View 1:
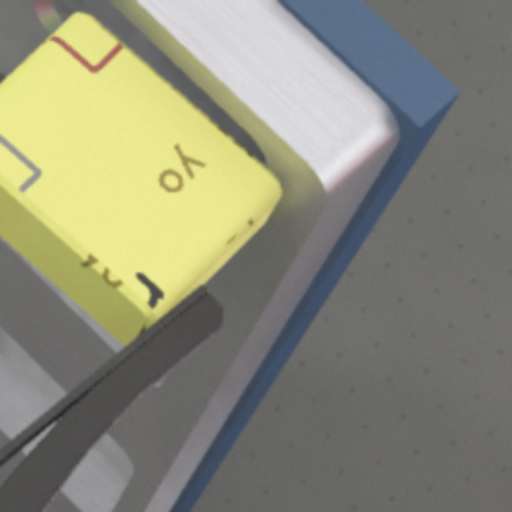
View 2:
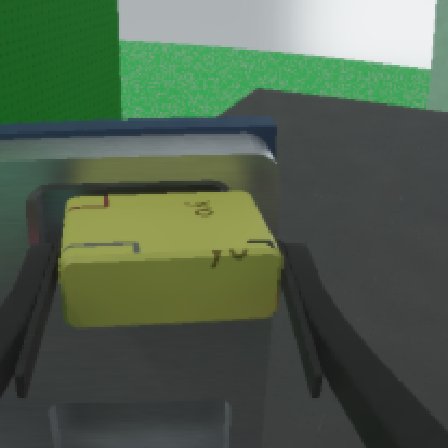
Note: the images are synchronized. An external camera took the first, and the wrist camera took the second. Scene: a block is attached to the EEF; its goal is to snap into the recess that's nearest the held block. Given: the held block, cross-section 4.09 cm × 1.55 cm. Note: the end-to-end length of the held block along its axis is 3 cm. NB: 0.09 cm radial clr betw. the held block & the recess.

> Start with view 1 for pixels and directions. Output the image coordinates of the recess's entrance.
(147, 83)
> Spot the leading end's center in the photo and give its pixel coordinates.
(173, 115)
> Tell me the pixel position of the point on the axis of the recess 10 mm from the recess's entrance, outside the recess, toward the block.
(100, 124)
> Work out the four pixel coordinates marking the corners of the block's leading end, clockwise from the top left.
(84, 9), (283, 182), (260, 220), (68, 52)
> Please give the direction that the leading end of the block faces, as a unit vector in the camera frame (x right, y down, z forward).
[0.70, -0.68, 0.21]
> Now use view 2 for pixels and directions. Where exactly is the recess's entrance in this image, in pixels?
(130, 226)
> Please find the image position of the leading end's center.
(159, 224)
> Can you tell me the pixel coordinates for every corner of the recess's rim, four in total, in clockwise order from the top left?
(32, 193), (226, 188), (225, 257), (40, 262)
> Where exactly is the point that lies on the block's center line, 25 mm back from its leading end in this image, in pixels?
(170, 279)
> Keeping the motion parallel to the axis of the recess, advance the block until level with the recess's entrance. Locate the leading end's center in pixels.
(159, 221)
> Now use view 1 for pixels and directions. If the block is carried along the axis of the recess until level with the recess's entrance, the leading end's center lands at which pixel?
(179, 110)
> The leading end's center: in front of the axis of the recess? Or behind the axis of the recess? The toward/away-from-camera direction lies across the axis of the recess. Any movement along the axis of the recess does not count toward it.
in front
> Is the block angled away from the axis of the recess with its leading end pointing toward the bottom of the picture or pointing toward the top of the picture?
up
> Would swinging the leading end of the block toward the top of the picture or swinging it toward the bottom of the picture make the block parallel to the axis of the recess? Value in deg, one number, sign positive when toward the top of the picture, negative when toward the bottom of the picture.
-3
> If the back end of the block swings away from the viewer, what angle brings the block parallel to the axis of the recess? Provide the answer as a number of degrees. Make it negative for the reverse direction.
1
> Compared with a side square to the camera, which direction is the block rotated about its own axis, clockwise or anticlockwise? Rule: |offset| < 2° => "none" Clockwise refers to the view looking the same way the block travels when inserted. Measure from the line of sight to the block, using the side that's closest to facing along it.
anticlockwise
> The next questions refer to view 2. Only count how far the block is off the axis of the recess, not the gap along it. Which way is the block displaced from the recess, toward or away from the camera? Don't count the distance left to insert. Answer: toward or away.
toward
